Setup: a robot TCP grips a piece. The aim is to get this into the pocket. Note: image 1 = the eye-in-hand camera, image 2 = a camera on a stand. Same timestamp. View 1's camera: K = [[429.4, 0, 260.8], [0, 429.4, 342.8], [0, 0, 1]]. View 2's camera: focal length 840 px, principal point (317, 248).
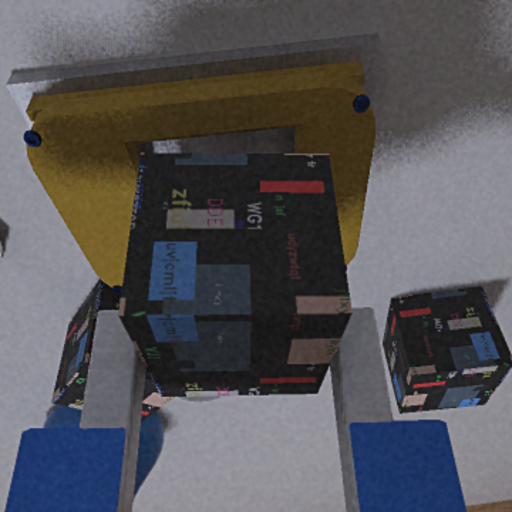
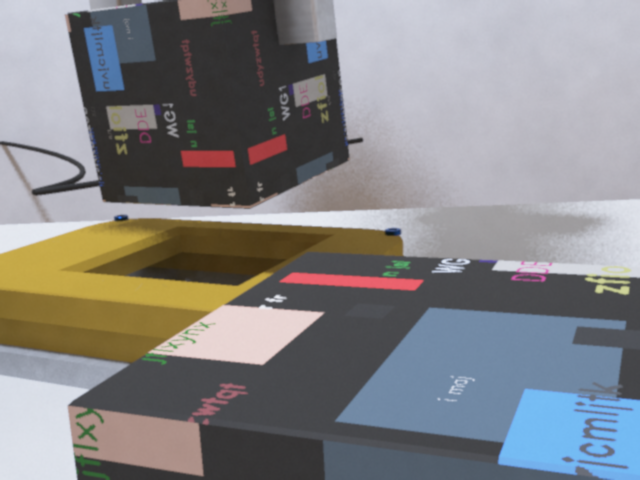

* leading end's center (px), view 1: (237, 219)
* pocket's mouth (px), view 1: (226, 205)
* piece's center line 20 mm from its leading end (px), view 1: (237, 275)
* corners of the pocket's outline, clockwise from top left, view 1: (133, 148), (296, 130), (297, 249), (174, 261)
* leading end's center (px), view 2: (229, 181)
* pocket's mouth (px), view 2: (203, 251)
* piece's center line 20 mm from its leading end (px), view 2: (218, 104)
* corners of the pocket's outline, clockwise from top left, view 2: (69, 268), (179, 228), (324, 236), (234, 283)
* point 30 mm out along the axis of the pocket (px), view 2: (193, 134)
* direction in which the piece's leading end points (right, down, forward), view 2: [0.12, 0.95, 0.30]
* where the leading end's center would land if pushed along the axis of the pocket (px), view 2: (234, 244)
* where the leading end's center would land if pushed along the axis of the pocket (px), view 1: (235, 181)
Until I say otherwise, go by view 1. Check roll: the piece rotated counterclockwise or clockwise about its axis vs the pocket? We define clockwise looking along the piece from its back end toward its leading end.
clockwise
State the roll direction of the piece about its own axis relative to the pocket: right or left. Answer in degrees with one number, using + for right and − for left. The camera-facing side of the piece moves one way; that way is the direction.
6
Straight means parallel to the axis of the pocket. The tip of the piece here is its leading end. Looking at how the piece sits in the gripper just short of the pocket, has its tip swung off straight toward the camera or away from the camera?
Its tip has swung 6° toward the camera.
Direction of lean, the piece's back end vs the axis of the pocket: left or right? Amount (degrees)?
1 degree left
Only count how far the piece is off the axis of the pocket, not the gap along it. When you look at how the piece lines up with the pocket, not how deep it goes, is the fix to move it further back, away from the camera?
Yes
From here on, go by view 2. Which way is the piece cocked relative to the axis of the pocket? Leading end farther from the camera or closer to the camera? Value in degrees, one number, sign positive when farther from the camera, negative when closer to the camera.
4
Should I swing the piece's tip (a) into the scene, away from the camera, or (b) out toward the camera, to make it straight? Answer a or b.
b
